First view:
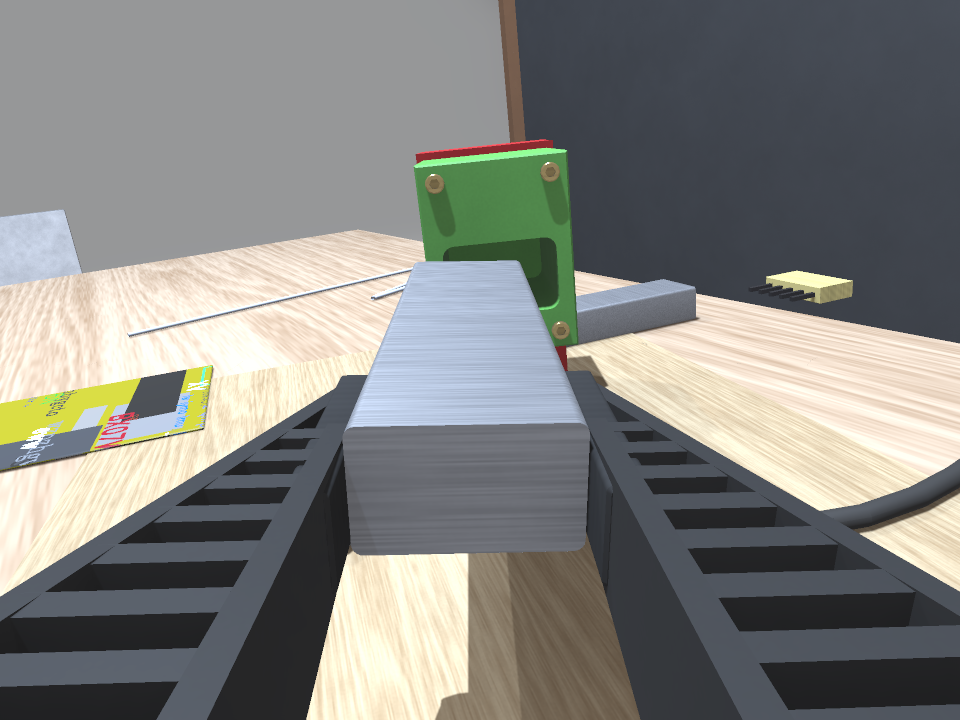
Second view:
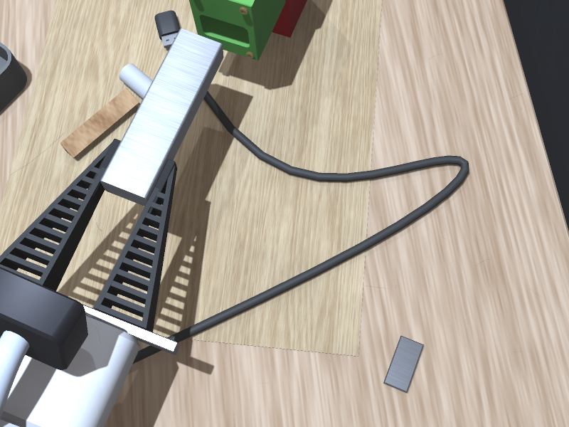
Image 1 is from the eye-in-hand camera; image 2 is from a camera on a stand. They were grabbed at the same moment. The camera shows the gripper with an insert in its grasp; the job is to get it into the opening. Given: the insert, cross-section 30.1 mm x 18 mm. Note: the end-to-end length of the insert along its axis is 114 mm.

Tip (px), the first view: [467, 292]
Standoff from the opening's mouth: 13.7 mm
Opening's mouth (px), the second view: [224, 31]
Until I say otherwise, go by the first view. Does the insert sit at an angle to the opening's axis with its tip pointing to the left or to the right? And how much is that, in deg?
0.4 degrees right
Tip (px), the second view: [202, 43]
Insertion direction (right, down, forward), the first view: [-0.03, -0.31, 0.95]
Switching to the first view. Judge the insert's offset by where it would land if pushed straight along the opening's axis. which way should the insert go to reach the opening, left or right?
right
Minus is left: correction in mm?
10.5 mm
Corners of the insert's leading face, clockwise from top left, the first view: [413, 261], [520, 260], [520, 322], [415, 324]
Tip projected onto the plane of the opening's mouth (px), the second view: [210, 27]
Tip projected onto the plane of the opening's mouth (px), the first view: [467, 283]
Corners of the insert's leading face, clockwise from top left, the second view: [179, 27], [222, 43], [223, 58], [182, 43]
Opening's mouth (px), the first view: [502, 278]
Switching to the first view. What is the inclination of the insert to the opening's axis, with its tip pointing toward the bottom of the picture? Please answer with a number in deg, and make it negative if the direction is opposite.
-0.2
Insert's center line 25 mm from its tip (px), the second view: [186, 74]
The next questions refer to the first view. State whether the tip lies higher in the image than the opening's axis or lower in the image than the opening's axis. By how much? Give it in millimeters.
1.3 mm lower
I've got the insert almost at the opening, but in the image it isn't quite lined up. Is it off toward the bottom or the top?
bottom
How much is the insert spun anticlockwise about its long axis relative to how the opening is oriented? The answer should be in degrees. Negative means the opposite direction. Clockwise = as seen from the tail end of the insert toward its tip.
-5.1
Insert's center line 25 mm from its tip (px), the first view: [467, 314]
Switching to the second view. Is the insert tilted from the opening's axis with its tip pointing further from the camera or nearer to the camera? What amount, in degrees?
0.3 degrees nearer
